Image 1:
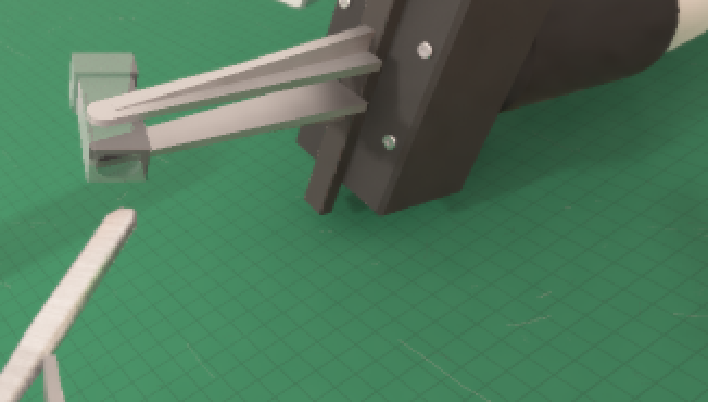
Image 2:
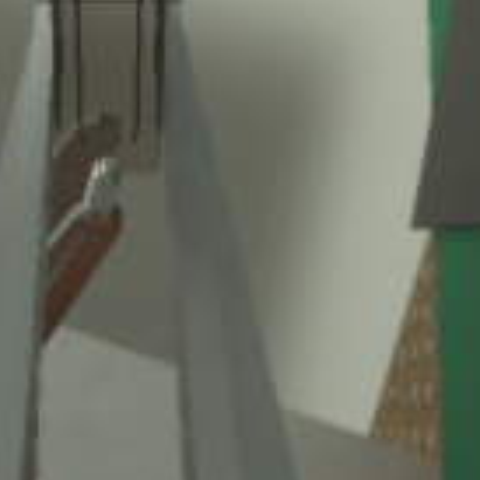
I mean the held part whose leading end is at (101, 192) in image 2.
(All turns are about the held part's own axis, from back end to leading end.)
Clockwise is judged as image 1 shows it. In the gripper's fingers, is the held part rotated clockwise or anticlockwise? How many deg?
17 deg anticlockwise
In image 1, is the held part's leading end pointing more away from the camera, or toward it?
Away
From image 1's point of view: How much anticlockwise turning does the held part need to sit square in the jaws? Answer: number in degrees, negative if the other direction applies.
-17
